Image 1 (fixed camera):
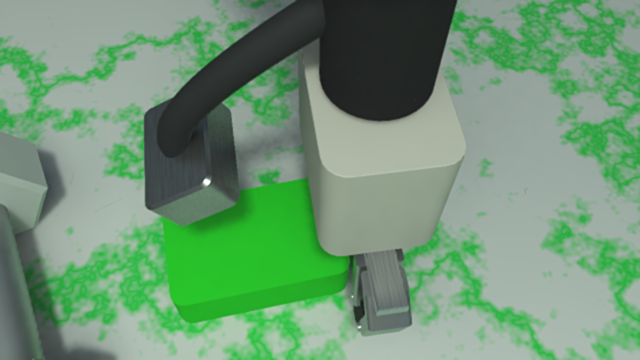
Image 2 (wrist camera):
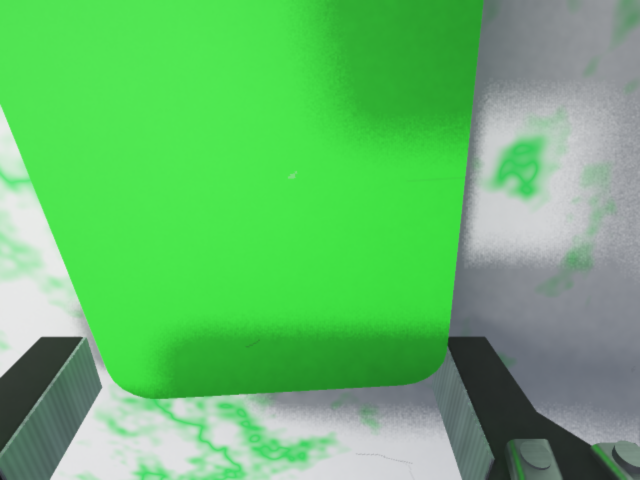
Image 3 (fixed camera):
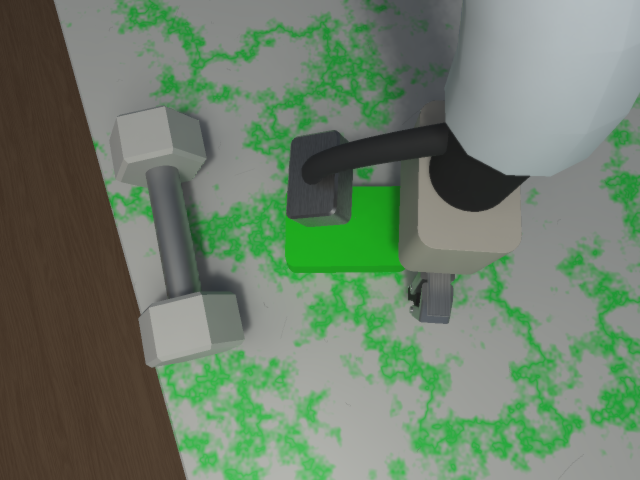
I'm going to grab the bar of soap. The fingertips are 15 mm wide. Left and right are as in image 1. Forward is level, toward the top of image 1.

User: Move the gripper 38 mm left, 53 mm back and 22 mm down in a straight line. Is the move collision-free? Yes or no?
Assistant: No
